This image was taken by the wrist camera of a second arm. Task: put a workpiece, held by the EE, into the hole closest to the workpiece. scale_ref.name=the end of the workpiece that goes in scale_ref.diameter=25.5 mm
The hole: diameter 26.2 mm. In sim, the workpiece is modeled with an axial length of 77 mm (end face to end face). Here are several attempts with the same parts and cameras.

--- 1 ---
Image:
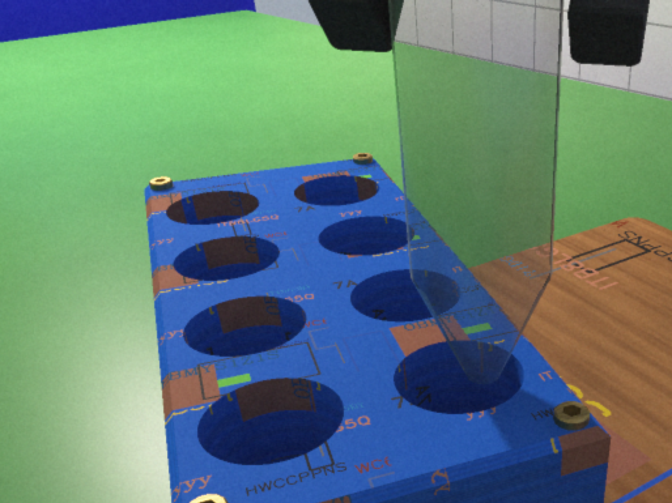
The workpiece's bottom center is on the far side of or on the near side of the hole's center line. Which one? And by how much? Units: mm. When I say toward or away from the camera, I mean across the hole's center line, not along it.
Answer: near side, 2 mm
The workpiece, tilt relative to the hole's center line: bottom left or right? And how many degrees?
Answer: 0 deg
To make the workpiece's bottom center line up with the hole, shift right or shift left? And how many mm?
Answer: left, 5 mm
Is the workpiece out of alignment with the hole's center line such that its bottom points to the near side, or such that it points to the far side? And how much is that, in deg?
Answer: 0 deg
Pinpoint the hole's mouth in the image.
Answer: (459, 374)
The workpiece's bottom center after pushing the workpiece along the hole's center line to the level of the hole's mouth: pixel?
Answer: (483, 380)

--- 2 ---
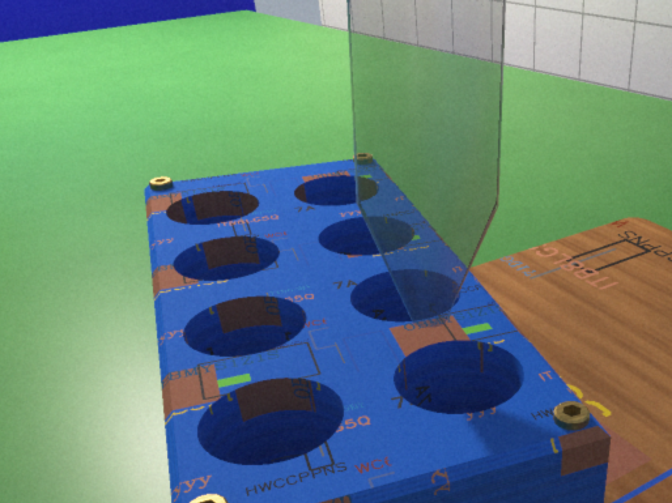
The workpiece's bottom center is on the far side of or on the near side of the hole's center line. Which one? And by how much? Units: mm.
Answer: far side, 2 mm
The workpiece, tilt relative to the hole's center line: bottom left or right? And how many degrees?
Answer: left, 3 deg
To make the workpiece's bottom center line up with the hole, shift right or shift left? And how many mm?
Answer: right, 5 mm
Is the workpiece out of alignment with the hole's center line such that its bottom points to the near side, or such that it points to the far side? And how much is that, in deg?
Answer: near side, 10 deg
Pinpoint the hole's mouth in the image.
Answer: (459, 374)
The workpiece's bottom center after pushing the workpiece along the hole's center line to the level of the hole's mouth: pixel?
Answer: (432, 370)

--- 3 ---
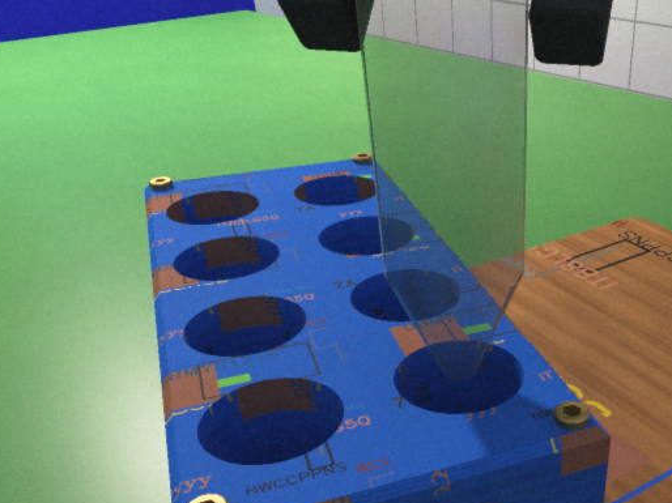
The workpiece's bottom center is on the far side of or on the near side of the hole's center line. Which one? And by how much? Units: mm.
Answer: 0 mm
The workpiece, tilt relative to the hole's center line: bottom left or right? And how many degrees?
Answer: 0 deg
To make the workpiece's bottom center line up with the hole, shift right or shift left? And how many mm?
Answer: 0 mm
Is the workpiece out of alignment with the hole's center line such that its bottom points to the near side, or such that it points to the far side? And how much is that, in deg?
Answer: 0 deg
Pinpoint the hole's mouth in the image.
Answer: (459, 374)
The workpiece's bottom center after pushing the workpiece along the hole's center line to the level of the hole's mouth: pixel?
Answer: (459, 375)

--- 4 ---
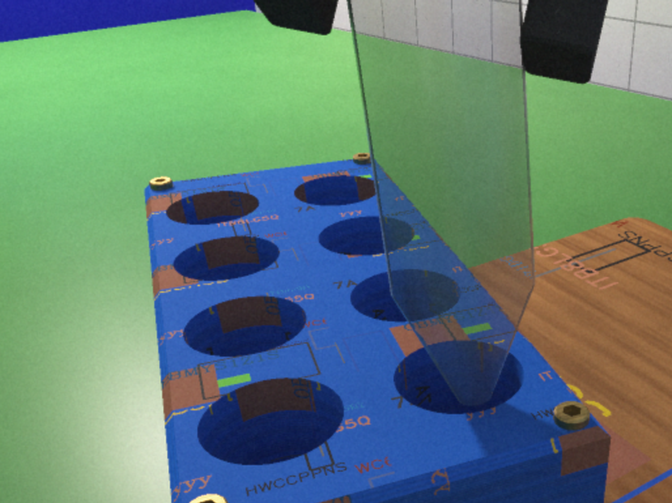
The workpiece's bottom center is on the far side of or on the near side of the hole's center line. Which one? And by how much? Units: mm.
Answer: near side, 9 mm
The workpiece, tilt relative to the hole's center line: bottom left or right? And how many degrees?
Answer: right, 3 deg
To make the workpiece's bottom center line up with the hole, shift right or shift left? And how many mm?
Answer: left, 3 mm
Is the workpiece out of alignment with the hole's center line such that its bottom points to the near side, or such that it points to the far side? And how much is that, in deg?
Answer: near side, 7 deg
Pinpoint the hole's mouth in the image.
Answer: (459, 374)
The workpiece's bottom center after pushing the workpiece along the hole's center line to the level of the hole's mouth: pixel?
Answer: (474, 399)

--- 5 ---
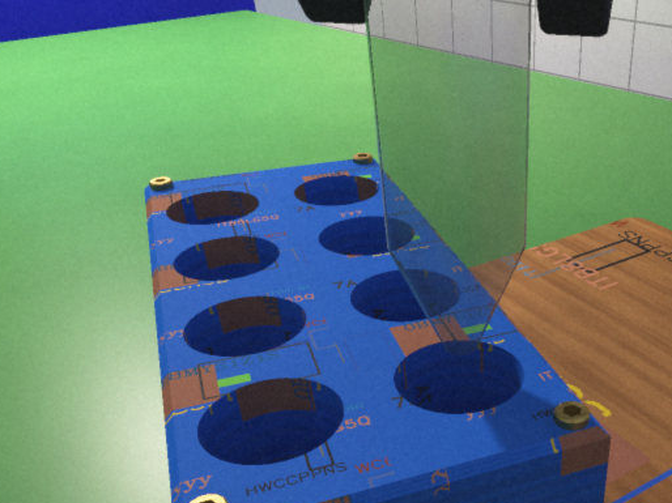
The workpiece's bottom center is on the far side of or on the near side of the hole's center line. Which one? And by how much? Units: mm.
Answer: far side, 3 mm
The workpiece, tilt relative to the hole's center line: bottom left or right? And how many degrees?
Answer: 0 deg
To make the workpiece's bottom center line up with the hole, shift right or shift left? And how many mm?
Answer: left, 1 mm
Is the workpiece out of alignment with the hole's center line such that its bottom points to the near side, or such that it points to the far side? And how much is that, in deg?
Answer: 0 deg
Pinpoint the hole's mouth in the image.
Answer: (459, 374)
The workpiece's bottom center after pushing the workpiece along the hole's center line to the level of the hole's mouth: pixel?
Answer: (461, 365)
